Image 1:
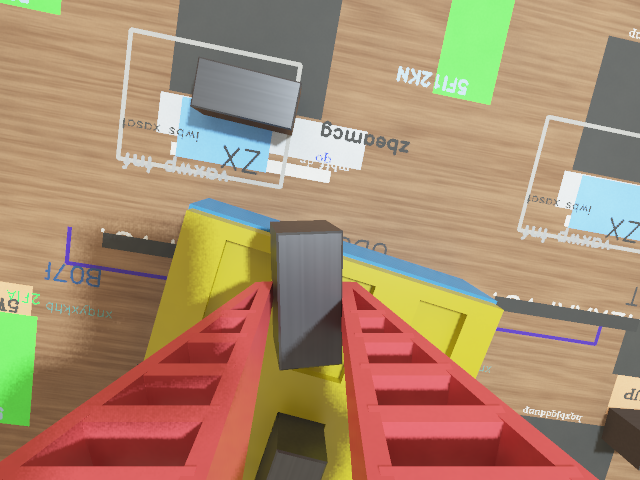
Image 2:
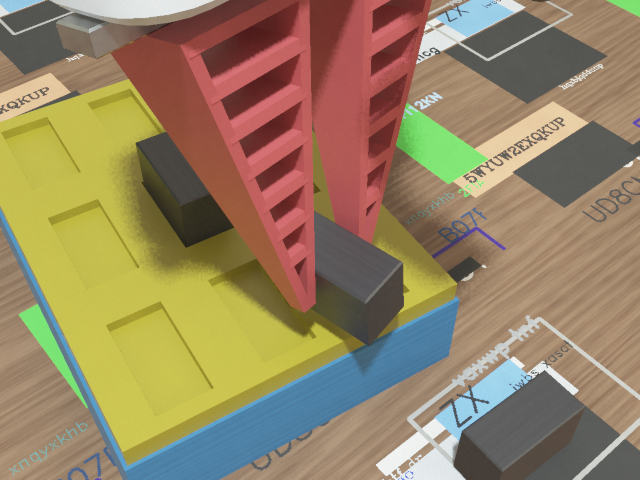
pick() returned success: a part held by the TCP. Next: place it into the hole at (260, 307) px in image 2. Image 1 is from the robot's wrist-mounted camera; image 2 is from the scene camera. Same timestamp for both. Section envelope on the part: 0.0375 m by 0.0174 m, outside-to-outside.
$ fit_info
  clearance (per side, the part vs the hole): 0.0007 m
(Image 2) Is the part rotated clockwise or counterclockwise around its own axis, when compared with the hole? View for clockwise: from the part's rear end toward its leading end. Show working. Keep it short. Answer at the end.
Across its leading end, its midline runs from [293, 268] to [385, 326]
Matched to the hole, that would run from [307, 258] to [370, 338]
So it's rolled about 19° counterclockwise
Answer: counterclockwise
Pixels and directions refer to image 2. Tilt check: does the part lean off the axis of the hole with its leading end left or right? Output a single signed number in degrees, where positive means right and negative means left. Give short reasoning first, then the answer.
Leading end at [338, 296]
20 mm back along its center line: [333, 257]
If it were straight, that would be at [339, 253]
The difference has a component of 6.1 px left
At about 3.43 px/mm, that's 6.1 / 3.43 = 1.8 mm
Its rear end leans asin(1.8 / 20) = 5° that way, so its leading end points right
Answer: 5
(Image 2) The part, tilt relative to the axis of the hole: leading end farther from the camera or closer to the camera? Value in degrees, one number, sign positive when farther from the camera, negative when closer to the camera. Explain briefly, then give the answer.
Leading end at [338, 296]
20 mm back along its center line: [333, 257]
If it were straight, that would be at [339, 253]
The difference has a component of 4.4 px closer to the camera
At about 2.56 px/mm, that's 4.4 / 2.56 = 1.7 mm
Its rear end leans asin(1.7 / 20) = 5° that way, so its leading end points farther from the camera
Answer: 5
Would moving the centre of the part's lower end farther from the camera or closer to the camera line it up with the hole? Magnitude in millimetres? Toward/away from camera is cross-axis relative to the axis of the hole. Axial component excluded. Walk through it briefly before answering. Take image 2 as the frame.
Image 2: leading end at [338, 296], hole at [260, 307]
Image 1: leading end at [298, 278], hole at [333, 328]
Let g be the gap along the axis, d the offset away from image 2's camera, and s the offset to the right in image 2
s ≈ 24.5 mm
In image 2 it looks 1.3 mm out along the axis: 0.62 g + 0.78 d - 0.06 s = 1.3
In image 1 it looks -6.8 mm across the axis (right is positive): -0.88 d - 0.48 s = -6.8
Solving: g = 11.6 mm, d = -5.6 mm
Answer: farther, 5.6 mm
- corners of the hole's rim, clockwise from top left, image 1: [325, 270], [376, 286], [340, 383], [291, 370]
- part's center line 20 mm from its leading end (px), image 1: [308, 298]
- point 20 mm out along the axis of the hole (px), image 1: [339, 353]
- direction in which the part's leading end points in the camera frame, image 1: [-0.19, -0.17, 0.97]
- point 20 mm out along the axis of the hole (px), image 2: [257, 266]
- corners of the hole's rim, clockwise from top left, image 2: [207, 280], [257, 258], [316, 337], [264, 363]
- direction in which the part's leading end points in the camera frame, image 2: [0.09, 0.61, 0.79]
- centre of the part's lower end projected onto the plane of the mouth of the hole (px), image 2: [337, 319]
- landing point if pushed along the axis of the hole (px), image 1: [298, 270]
